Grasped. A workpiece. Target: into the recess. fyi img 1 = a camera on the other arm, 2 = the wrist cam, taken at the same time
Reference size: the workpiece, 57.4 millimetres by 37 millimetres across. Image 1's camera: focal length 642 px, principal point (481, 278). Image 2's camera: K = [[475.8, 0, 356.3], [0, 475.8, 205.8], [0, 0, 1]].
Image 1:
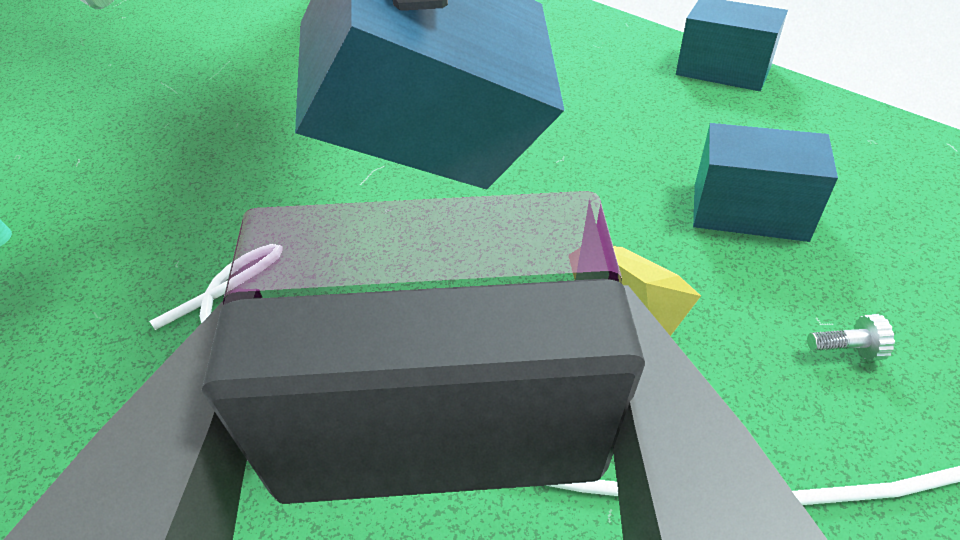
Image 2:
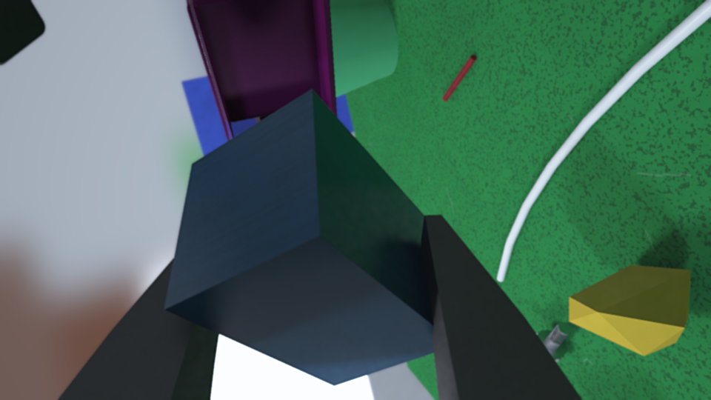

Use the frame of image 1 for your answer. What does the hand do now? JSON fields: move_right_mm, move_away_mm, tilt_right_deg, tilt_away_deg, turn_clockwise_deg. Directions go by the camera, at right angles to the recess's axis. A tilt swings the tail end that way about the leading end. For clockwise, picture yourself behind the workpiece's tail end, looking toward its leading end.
{"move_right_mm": -1.1, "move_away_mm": -2.4, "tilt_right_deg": 2, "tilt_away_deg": 12, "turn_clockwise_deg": 31}
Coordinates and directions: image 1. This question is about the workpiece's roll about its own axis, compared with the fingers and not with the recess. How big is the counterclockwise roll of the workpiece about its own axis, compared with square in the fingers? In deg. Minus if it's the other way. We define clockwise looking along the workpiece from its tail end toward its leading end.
31
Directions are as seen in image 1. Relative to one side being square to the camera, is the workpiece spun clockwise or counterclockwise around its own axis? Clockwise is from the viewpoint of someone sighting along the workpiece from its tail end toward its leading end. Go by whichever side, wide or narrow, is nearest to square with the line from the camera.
counterclockwise
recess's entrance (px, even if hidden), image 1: (430, 276)
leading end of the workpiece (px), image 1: (430, 122)
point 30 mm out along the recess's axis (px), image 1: (427, 175)
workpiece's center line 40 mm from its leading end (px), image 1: (422, 13)
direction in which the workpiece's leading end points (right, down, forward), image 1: [0.10, 0.88, -0.47]
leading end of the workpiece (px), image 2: (320, 193)
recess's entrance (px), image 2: (274, 79)
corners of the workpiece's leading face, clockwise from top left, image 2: (191, 163), (312, 88), (426, 218), (326, 263)
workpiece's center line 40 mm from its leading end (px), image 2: (328, 328)
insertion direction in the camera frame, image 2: [-0.29, -0.74, 0.60]
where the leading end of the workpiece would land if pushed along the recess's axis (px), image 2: (282, 80)
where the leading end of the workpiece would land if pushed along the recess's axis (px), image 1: (436, 284)
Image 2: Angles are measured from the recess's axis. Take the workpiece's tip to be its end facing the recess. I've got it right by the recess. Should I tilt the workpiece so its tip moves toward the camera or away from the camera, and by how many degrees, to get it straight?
Tip toward the camera, 3°
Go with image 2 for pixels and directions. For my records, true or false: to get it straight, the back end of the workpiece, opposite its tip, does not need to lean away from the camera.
False
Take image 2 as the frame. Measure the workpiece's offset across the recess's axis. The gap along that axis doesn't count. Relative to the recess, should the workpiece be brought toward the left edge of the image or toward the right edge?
It should be brought toward the left edge.
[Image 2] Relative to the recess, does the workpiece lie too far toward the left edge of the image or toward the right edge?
It lies too far toward the right edge.
